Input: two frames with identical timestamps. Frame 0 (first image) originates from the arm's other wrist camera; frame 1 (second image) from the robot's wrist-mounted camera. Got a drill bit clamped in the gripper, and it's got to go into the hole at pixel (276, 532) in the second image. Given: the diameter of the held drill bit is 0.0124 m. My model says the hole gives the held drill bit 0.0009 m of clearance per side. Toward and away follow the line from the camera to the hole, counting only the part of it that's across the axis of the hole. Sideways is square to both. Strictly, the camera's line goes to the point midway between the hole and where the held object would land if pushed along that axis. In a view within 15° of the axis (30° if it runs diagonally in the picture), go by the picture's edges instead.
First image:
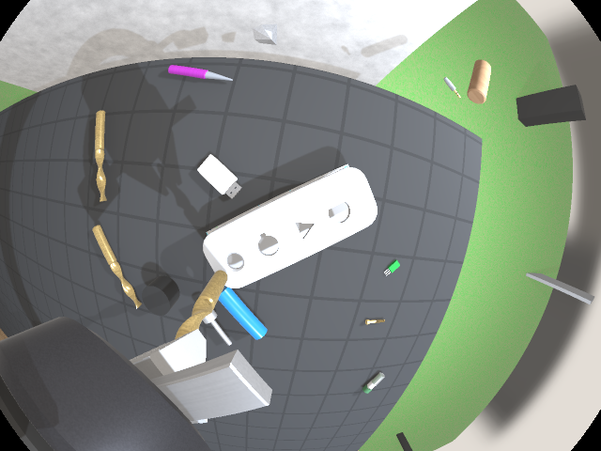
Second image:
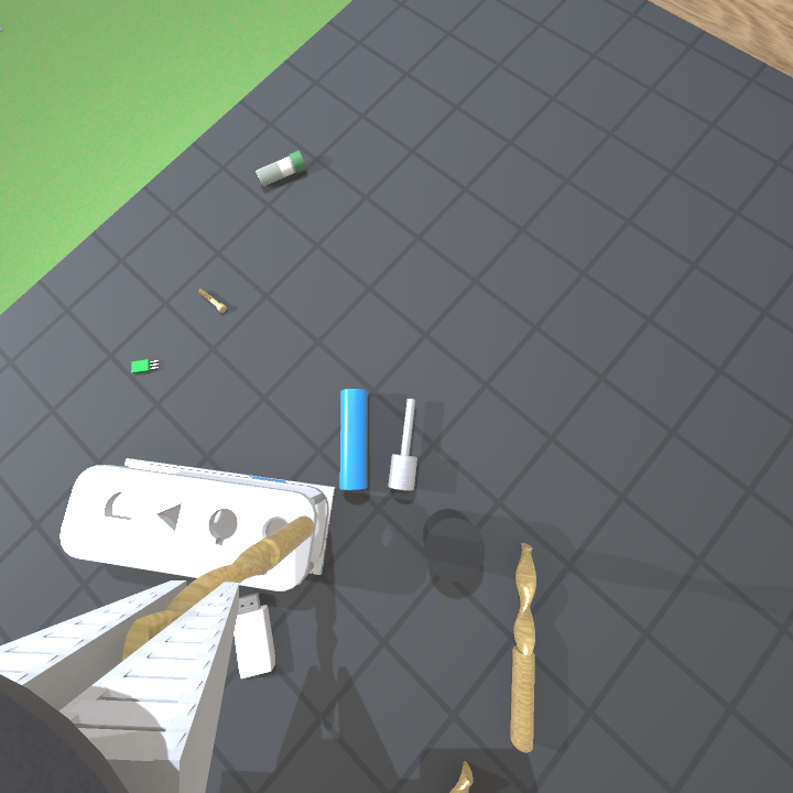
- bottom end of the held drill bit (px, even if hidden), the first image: [221, 276]
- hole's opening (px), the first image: [234, 262]
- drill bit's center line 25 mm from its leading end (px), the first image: [213, 289]
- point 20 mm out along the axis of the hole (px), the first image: [229, 270]
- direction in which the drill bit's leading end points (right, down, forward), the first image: [-0.11, -0.17, 0.98]
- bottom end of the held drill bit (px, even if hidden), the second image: [304, 526]
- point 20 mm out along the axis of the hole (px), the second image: [259, 542]
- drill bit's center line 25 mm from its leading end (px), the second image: [286, 539]
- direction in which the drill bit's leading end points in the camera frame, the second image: [0.04, 0.17, 0.98]
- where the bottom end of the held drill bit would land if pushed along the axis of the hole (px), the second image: [305, 525]
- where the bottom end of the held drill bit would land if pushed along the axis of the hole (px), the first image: [221, 275]
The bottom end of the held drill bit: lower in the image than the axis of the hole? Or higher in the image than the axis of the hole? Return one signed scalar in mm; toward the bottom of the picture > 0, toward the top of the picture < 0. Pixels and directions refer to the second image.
-3.6
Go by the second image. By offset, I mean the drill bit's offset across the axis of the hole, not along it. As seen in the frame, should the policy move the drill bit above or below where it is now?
Below
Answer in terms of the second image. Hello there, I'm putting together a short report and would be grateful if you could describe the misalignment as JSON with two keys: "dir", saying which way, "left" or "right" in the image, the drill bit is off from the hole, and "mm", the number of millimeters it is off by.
{"dir": "right", "mm": 17.0}
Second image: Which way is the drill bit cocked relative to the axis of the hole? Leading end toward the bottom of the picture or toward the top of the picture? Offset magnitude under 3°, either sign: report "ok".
ok
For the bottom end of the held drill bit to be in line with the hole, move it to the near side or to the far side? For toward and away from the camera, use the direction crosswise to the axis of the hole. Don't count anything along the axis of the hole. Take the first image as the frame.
near side
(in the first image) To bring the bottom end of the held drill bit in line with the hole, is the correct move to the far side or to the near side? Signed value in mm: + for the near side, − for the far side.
16.9
